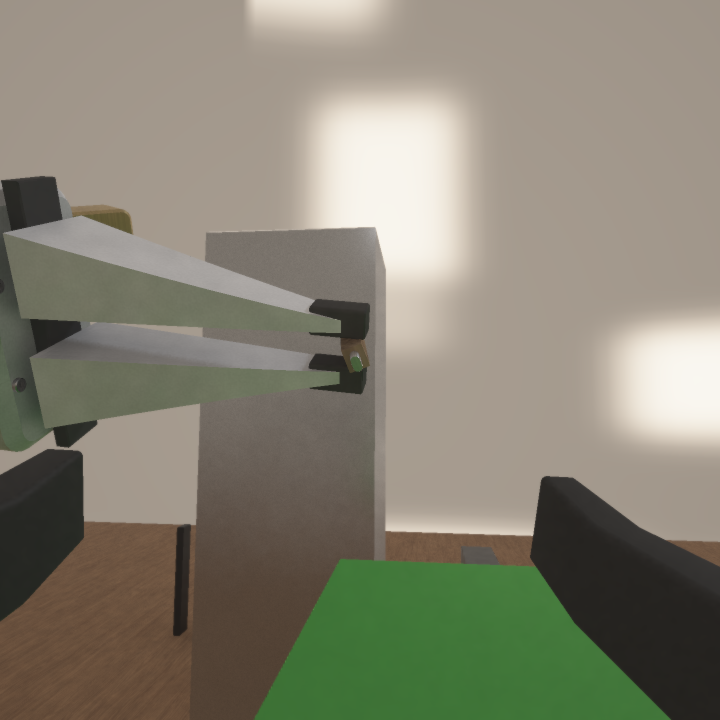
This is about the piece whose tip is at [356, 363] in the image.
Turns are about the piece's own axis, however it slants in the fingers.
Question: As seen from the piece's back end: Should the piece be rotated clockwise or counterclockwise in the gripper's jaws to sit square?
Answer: Counterclockwise
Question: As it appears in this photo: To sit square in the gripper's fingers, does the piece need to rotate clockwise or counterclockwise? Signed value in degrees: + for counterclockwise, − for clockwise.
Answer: -23
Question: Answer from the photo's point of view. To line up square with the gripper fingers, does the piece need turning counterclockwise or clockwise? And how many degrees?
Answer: Clockwise, 23°
